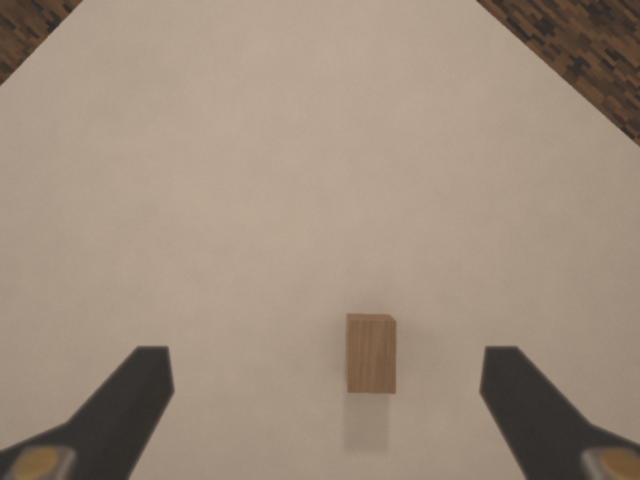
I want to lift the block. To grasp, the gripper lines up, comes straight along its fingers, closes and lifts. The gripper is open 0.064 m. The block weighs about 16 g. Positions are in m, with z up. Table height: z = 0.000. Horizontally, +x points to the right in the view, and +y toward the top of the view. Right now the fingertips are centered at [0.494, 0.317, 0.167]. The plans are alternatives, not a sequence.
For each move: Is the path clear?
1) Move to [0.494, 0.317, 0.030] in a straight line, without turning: Yes
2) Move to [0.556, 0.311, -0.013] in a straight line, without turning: No
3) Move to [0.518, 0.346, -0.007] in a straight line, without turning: No
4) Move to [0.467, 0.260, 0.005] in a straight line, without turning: No
